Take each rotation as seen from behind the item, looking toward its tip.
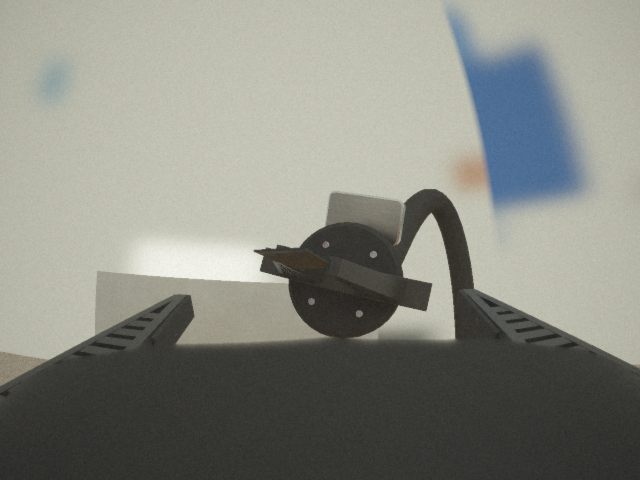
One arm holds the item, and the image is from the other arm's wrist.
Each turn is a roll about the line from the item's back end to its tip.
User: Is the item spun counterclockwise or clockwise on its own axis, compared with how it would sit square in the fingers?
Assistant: clockwise

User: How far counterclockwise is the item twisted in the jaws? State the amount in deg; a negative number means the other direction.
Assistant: -14
